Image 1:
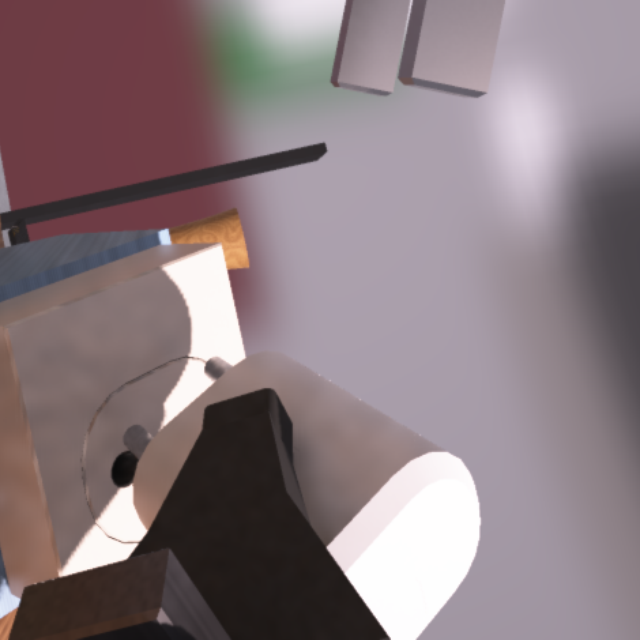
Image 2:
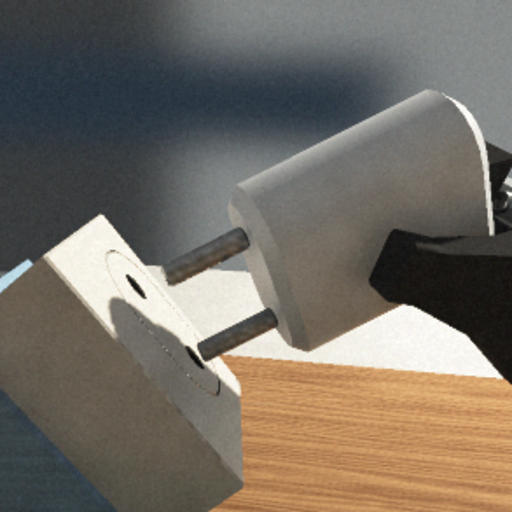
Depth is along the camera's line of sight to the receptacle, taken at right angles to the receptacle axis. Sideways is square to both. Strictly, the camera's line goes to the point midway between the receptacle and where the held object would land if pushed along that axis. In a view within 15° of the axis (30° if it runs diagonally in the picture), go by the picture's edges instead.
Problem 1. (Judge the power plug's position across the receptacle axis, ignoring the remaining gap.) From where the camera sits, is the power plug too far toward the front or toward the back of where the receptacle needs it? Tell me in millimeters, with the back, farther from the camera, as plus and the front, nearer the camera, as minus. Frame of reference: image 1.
-5.0 mm

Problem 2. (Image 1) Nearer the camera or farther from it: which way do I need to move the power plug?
Farther from it.

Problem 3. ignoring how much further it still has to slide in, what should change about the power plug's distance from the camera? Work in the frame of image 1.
make it farther

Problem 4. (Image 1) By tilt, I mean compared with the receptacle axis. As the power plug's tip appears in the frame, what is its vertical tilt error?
Tip tilted up

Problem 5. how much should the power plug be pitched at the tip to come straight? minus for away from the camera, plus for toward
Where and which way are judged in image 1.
+5°

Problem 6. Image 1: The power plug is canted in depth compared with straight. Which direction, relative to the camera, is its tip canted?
Away from the camera

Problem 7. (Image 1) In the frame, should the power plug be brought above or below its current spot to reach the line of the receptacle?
Below

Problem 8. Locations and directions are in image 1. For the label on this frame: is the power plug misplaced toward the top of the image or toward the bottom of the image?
Top

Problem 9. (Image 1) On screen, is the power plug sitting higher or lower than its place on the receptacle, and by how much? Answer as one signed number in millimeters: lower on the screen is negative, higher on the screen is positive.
+8.3 mm

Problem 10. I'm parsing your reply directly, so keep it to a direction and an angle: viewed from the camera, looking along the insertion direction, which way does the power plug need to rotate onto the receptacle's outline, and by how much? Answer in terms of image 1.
clockwise 22°

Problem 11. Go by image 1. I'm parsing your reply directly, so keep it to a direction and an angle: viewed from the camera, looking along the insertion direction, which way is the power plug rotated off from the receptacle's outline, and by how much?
counterclockwise 22°
